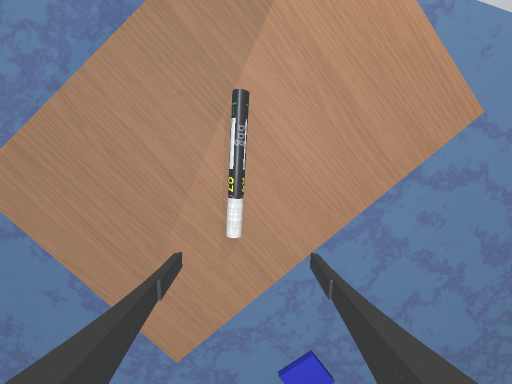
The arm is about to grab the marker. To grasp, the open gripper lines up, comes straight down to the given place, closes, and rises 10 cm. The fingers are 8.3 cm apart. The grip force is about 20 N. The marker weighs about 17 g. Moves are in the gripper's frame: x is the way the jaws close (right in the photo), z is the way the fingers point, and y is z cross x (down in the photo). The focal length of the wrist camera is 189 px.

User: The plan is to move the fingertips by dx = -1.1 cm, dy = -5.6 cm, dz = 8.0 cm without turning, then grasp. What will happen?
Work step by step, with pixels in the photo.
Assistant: Open fingertips: (196, 168) and (277, 170)
Their height above the table: 0.3 cm
Way in: clear.
The fingers overlap it by 1.3 cm from their tips.
Width at the pads: 1.6 cm
Once gripped, the pads press on it head-on.
Weight: about 17 g
Center of mass: (237, 167), 0.1 cm horizontally from the middle of where it's gripped
The pads can hold that.
Answer: It's held firmly, and lifts cleanly.
